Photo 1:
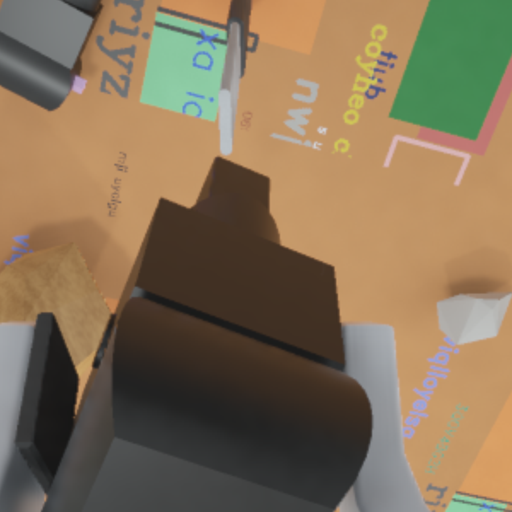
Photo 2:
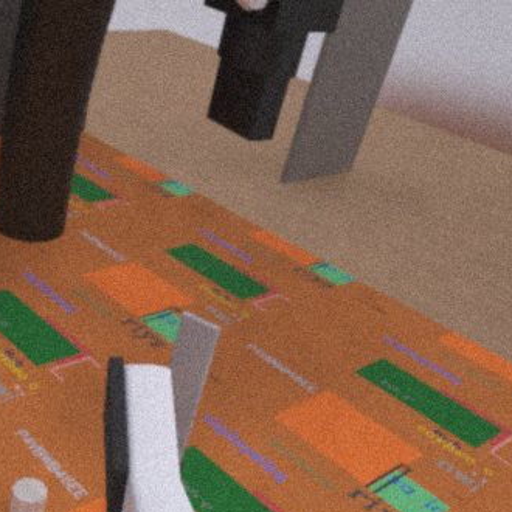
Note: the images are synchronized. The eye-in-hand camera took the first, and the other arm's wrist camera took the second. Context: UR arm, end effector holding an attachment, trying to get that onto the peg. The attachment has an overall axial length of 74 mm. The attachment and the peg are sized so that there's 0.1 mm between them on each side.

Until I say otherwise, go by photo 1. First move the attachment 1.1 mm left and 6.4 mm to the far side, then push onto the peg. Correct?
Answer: No. Turn the attachment 24° counterclockwise, as seen from its tail end. Then make that move, and slide it straight on.

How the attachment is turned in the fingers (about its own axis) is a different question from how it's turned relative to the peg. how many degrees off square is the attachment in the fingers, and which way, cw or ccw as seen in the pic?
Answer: 24° cw

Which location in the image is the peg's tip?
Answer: x=225, y=122

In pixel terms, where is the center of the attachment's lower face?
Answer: x=217, y=225

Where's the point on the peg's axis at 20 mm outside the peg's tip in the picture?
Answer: x=221, y=153

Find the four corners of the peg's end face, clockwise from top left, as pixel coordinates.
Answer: x=218, y=90, x=230, y=90, x=232, y=154, x=220, y=154

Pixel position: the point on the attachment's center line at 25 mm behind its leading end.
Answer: x=206, y=303

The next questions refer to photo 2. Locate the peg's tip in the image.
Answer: x=201, y=320

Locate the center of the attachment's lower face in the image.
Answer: x=238, y=128

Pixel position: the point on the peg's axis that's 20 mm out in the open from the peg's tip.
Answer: x=215, y=272

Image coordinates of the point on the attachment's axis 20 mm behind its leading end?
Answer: x=255, y=62

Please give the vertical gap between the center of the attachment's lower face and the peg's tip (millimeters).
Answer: 68.2 mm

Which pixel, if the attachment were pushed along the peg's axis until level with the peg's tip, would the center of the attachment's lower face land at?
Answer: x=190, y=312

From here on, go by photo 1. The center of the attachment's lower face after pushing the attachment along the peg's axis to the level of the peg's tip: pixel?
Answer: x=233, y=96

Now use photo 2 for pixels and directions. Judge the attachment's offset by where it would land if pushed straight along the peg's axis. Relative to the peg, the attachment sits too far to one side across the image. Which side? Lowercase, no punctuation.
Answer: left

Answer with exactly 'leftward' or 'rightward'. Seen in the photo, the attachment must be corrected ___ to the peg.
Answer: rightward
